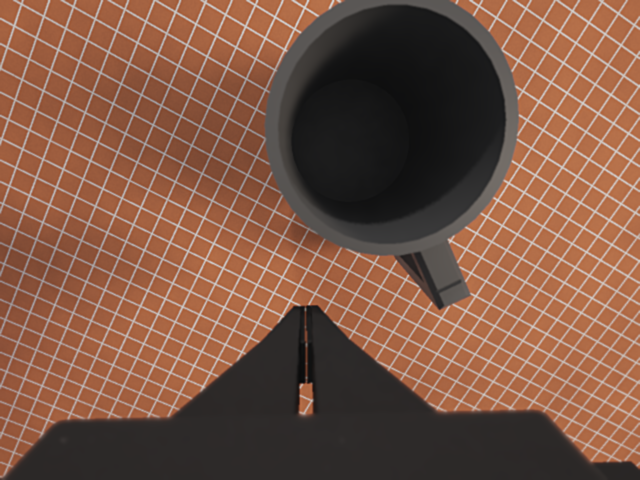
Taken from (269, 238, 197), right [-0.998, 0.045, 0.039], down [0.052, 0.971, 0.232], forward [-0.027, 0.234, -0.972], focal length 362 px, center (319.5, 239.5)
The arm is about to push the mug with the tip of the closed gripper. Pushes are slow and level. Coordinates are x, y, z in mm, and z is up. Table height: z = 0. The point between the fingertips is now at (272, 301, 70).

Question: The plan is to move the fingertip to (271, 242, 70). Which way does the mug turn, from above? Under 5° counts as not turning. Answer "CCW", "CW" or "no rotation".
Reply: CW

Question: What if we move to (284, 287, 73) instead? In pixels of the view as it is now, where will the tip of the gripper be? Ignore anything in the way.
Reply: (270, 295)

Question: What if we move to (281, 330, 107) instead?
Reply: (281, 470)

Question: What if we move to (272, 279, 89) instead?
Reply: (302, 287)
